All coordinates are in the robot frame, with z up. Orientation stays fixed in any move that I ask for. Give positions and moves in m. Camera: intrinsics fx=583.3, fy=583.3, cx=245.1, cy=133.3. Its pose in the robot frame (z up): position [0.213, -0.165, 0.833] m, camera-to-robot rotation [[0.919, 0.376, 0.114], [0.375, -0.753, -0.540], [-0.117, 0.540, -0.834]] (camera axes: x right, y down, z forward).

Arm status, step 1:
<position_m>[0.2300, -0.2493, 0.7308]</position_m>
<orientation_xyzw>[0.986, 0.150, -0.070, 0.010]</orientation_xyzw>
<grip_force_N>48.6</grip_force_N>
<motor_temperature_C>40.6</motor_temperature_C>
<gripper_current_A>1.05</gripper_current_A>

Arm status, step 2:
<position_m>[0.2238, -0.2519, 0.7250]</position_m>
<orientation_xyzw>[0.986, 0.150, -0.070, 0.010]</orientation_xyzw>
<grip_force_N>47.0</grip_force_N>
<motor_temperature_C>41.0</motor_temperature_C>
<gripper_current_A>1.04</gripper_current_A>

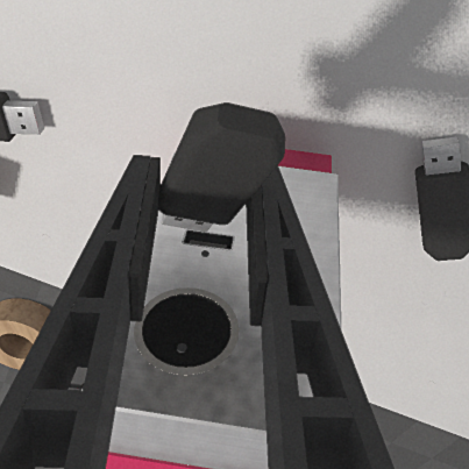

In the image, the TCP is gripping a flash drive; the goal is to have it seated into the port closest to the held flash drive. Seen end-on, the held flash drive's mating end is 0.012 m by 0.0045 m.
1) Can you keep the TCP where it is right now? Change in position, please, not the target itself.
[0.0000, 0.0000, 0.0000]

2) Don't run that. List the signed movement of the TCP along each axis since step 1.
[-0.0062, -0.0026, -0.0058]

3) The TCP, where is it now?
[0.2238, -0.2519, 0.7250]
